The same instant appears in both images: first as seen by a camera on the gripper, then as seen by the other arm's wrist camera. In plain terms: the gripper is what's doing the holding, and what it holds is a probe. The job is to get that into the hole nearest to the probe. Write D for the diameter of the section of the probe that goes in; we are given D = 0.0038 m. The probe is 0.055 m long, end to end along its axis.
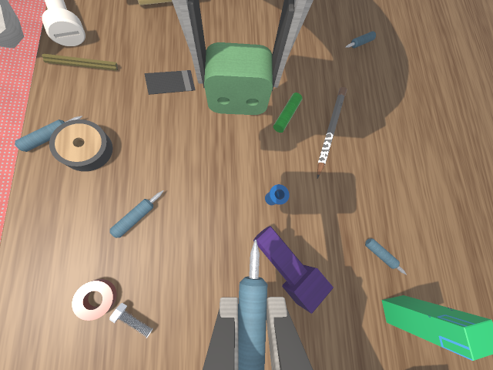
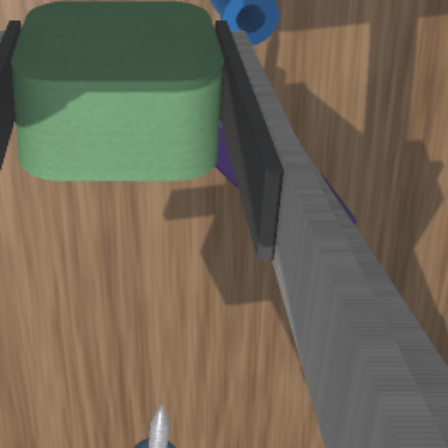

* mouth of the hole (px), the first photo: [252, 102]
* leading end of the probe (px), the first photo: [255, 239]
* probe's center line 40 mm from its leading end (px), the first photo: [250, 347]
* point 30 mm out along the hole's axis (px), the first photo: [251, 160]
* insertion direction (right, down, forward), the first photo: [0.01, -0.98, 0.21]
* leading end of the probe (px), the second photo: [161, 405]
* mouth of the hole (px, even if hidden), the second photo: [160, 117]
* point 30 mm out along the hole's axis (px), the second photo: [157, 258]
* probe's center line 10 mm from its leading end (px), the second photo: [158, 439]
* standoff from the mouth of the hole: 65.5 mm
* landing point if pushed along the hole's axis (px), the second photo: [171, 124]
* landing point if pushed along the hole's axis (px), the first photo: [256, 99]
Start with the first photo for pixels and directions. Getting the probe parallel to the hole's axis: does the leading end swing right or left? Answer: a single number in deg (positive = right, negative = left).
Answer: -2.6
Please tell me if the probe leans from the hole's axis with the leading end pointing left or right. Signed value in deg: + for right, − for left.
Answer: 2.6
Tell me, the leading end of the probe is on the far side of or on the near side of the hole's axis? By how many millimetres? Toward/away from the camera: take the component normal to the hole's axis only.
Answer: near side, 2.3 mm
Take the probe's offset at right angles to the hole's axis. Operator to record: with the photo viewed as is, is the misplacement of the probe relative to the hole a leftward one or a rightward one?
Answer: Rightward
